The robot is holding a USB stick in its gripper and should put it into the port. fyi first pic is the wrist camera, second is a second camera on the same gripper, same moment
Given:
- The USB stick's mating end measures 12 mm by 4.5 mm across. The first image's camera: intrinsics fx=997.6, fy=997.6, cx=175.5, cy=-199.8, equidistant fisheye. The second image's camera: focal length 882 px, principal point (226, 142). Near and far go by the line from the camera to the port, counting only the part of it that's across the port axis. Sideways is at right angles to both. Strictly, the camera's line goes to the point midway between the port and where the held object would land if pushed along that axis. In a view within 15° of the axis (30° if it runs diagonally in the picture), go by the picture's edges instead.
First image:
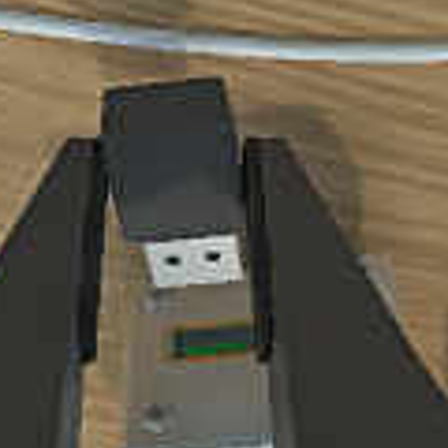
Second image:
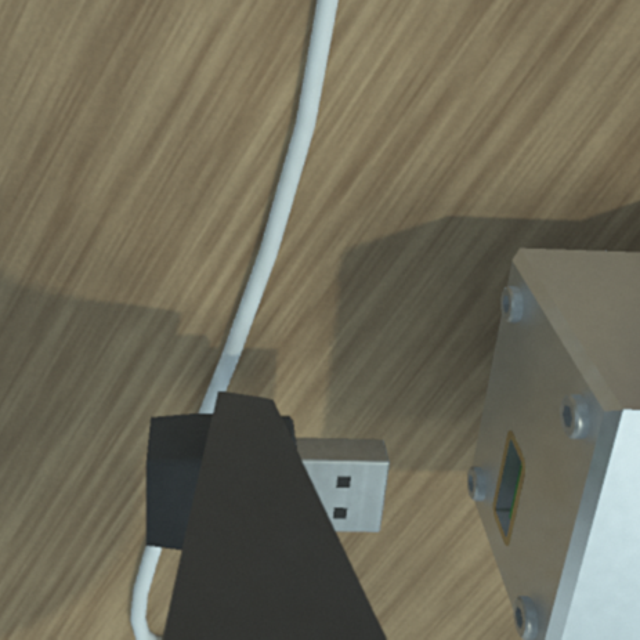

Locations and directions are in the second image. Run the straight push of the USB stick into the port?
Yes. It's lined up and straight, so slide it straight in.
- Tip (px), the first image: (198, 272)
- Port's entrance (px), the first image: (213, 341)
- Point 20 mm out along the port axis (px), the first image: (195, 257)
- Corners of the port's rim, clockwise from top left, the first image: (170, 331), (255, 323), (257, 350), (170, 358)
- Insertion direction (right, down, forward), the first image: [0.14, 0.91, 0.39]
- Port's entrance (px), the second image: (508, 488)
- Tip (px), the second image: (382, 485)
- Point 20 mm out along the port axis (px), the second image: (359, 484)
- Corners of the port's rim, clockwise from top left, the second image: (510, 436), (523, 465), (506, 539), (495, 509)
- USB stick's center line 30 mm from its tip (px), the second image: (156, 480)
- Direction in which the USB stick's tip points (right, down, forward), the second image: [1.00, 0.03, 0.02]
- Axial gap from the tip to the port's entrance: 17.0 mm
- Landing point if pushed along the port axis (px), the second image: (509, 489)
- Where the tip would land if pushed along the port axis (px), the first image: (213, 342)
